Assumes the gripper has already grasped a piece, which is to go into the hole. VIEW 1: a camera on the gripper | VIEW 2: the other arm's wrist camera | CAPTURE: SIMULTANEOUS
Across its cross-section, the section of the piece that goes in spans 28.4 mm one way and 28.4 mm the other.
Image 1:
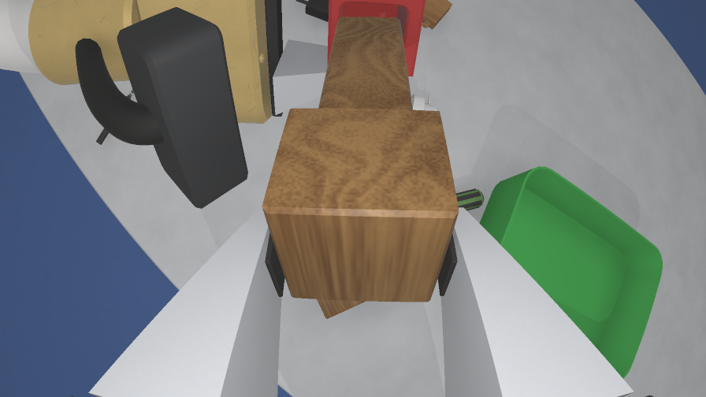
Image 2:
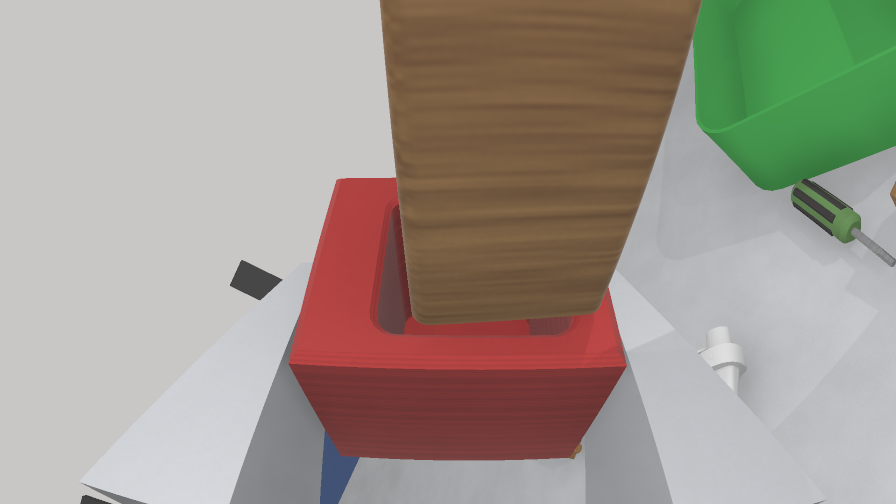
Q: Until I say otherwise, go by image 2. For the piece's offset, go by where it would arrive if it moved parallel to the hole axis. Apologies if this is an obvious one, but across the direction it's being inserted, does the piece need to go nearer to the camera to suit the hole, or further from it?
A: further
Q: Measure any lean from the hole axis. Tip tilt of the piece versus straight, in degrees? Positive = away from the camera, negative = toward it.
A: +2°
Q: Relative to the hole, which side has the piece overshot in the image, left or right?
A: Right
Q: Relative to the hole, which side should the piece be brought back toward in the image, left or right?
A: Left
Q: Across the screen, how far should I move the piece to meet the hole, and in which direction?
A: 3.9 mm to the left
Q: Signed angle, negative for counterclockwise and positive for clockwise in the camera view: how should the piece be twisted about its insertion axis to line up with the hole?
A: 4°
